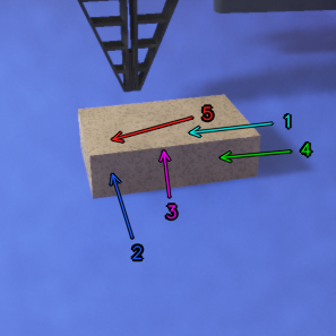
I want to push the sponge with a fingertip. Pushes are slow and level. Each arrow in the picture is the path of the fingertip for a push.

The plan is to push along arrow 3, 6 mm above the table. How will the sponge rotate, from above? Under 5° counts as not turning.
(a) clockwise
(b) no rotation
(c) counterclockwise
b
